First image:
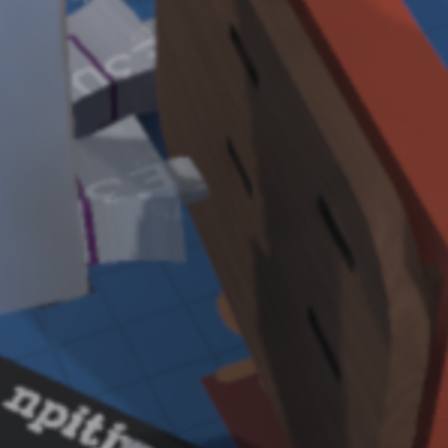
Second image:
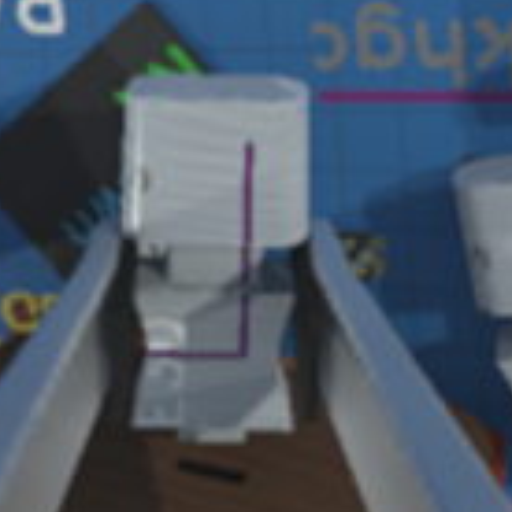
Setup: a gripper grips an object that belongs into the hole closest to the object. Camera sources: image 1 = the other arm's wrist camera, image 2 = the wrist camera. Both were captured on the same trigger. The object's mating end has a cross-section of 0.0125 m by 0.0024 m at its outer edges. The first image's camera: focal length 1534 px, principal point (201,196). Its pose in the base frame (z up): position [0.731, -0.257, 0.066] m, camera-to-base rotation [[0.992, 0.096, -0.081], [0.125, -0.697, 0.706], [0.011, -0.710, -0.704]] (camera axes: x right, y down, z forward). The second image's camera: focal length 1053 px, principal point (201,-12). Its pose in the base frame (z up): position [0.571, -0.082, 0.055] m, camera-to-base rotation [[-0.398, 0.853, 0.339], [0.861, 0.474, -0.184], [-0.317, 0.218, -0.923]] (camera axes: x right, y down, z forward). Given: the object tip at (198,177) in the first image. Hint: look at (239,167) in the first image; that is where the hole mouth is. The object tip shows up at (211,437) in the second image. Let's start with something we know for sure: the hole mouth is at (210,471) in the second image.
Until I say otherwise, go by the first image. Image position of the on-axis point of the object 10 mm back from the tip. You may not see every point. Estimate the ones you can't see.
(139,189)

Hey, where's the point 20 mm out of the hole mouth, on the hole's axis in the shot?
(122,191)

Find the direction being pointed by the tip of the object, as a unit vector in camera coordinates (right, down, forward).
[0.96, -0.20, 0.21]

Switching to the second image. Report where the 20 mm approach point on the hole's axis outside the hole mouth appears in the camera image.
(211,377)

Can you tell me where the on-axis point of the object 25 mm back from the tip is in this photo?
(213,317)

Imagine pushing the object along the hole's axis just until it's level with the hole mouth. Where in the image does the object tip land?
(211,470)

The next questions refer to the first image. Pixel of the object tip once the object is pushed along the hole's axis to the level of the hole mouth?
(239,168)

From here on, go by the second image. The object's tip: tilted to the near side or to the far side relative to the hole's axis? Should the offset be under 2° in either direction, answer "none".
none

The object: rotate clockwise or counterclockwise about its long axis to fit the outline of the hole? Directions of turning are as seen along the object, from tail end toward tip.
clockwise

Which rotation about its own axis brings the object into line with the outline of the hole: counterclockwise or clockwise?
clockwise
